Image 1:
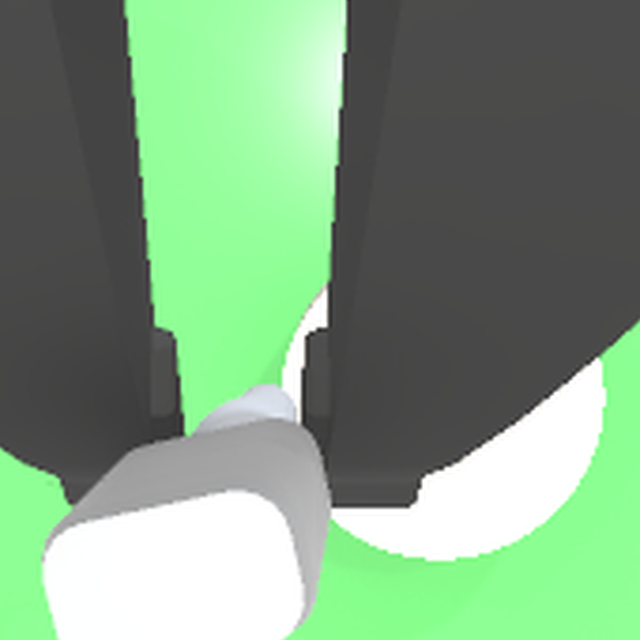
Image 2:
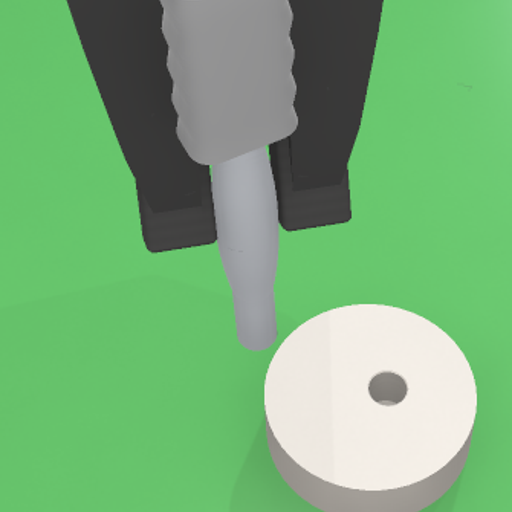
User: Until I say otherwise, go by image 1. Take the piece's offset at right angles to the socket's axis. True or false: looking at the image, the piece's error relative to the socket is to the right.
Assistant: False
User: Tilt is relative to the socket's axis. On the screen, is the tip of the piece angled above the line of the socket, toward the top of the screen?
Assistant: No
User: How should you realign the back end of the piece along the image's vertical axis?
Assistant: Tilt it down
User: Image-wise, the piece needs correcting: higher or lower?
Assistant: Lower
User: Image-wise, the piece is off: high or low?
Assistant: High
